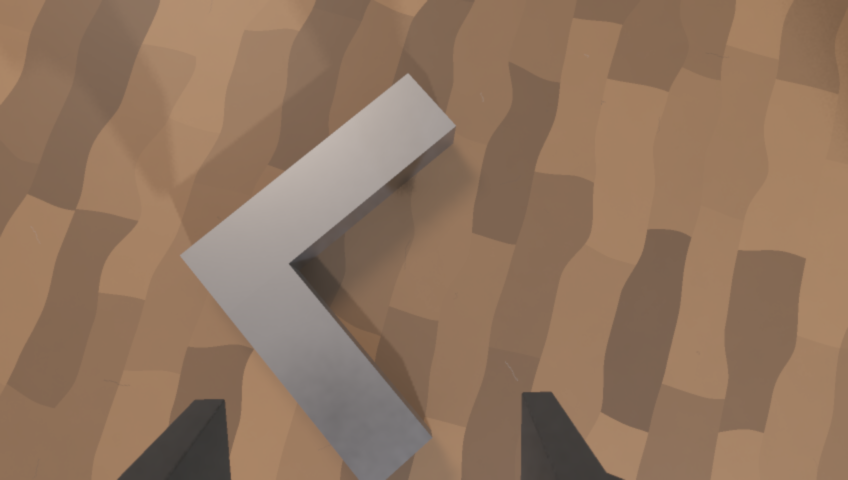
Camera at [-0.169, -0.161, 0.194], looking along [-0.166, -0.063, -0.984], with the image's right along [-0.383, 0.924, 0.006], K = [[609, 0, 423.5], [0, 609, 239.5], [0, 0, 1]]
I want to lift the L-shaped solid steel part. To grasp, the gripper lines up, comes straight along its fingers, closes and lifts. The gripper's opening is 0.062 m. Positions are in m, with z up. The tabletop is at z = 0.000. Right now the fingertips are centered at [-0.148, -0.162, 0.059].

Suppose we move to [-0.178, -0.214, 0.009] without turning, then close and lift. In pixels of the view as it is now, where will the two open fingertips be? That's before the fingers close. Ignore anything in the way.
[169, 259] and [372, 255]

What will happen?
It's held firmly, and lifts cleanly.

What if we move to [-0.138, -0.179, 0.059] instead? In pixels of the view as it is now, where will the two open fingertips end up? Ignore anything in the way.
[137, 460] and [431, 453]

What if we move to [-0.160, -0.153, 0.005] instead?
[330, 393] and [535, 388]

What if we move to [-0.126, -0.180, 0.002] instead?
[202, 463] and [409, 458]
